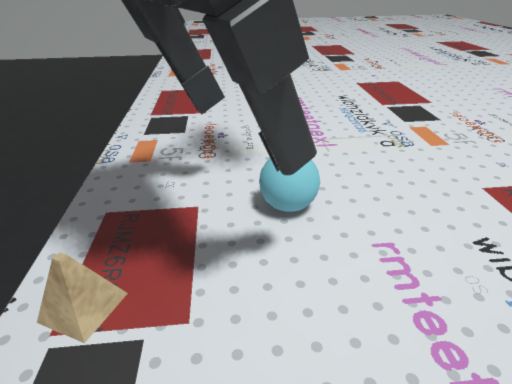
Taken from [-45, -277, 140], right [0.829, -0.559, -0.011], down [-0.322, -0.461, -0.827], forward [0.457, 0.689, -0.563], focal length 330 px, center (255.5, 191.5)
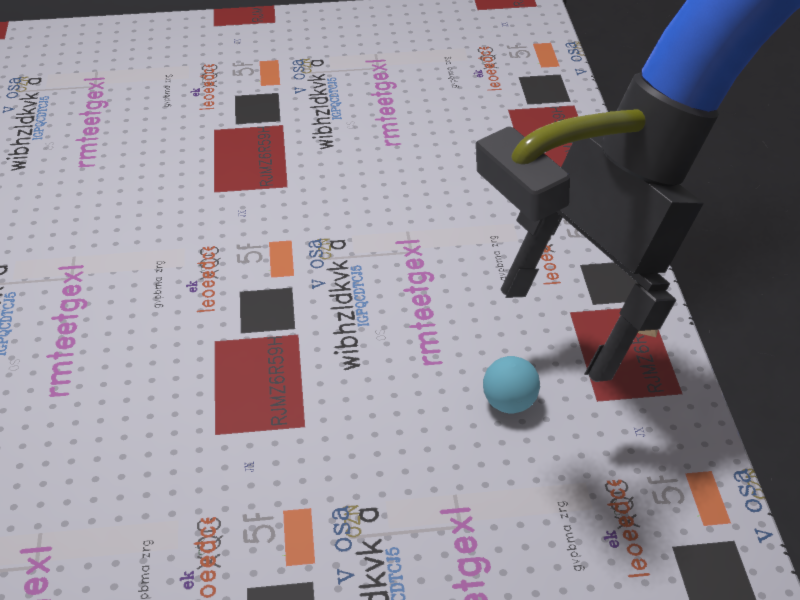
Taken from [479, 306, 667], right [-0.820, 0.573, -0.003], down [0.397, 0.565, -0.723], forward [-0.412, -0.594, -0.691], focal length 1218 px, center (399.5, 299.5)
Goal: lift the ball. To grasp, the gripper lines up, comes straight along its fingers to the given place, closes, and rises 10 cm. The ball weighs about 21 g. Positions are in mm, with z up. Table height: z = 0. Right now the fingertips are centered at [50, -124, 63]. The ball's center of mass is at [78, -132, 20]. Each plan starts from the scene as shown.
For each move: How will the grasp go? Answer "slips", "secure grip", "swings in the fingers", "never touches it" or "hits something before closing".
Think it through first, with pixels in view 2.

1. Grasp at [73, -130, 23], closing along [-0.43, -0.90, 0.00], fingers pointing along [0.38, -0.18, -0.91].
Open fingertips: [504, 337] and [533, 427]
Their height above the table: 23 mm
Way in: clear.
The fingers overlap it by 16 mm from their tips.
Width at the pads: 39 mm
Once gripped, the pads press on it about 10° from head-on.
Weight: about 21 g
Center of mass: [511, 384]
The pads can hold that.
Answer: secure grip

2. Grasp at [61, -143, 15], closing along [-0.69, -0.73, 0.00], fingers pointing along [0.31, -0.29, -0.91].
Open fingertips: [515, 416] and [524, 328]
Their height above the table: 15 mm
Way in: clear.
The fingers overlap it by 23 mm from their tips.
Width at the pads: 40 mm
Once gripped, the pads press on it head-on.
Weight: about 21 g
Center of mass: [511, 384]
The pads can hold that.
Answer: secure grip

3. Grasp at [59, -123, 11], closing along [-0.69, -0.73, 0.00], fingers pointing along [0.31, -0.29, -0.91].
Open fingertips: [535, 436] and [543, 346]
Their height above the table: 11 mm
Way in: clear.
The fingers overlap it by 16 mm from their tips.
They meet a corner or a slope.
That's too steep for friction to hold.
Answer: slips

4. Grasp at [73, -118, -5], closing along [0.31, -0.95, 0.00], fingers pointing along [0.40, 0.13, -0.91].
Open fingertips: [476, 390] and [578, 446]
Their height above the table: -5 mm
Way in: a finger hits the table at [589, 429].
Answer: hits something before closing

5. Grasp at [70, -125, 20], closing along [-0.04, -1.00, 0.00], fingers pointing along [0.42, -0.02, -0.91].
Open fingertips: [490, 349] and [564, 426]
Their height above the table: 20 mm
Way in: clear.
The fingers overlap it by 18 mm from their tips.
Width at the pads: 40 mm
Once gripped, the pads press on it about 10° from head-on.
Weight: about 21 g
Center of mass: [511, 384]
The pads can hold that.
Answer: secure grip

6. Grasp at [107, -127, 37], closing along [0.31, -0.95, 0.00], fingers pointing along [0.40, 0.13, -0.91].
Open fingertips: [433, 362] and [538, 419]
Their height above the table: 37 mm
Way in: clear.
Between the pads: nothing. They close 3 mm to the side of it.
Answer: never touches it
